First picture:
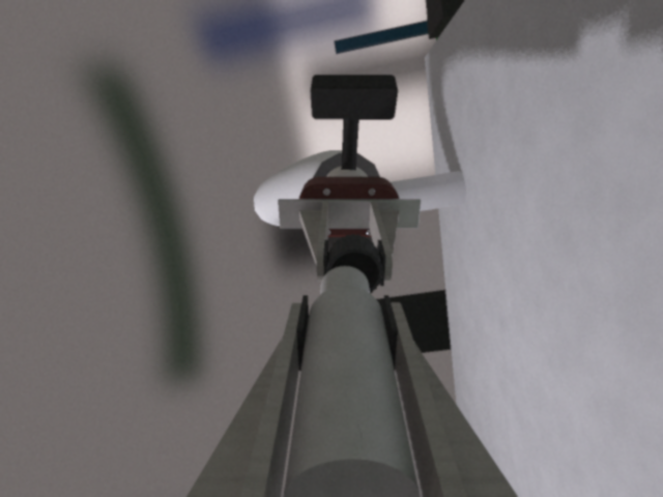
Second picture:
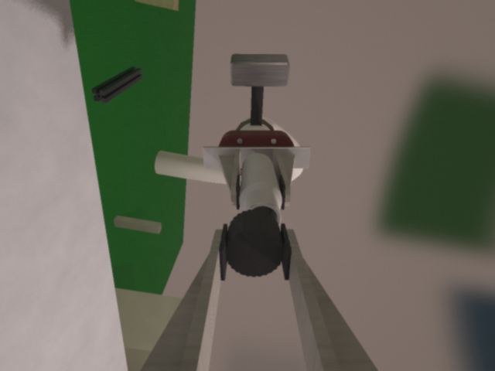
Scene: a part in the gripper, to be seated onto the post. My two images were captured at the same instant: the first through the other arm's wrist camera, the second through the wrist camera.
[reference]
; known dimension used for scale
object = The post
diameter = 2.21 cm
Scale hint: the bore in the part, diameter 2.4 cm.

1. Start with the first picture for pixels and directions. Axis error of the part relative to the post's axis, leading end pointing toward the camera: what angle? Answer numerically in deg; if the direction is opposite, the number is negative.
-1
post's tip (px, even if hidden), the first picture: (344, 287)
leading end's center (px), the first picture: (354, 274)
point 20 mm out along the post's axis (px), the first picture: (344, 268)
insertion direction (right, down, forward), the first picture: [0.00, 0.41, -0.91]
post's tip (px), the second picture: (262, 219)
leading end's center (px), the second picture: (253, 231)
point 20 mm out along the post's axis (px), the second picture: (264, 239)
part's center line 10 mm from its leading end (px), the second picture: (254, 242)
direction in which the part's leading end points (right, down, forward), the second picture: [-0.02, -0.40, 0.92]
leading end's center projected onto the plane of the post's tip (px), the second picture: (253, 219)
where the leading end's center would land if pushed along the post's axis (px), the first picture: (356, 287)
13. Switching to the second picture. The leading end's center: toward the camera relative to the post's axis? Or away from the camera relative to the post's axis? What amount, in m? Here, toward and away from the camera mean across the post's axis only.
toward, 0.0005 m
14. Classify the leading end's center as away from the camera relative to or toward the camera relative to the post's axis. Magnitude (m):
toward, 0.0005 m
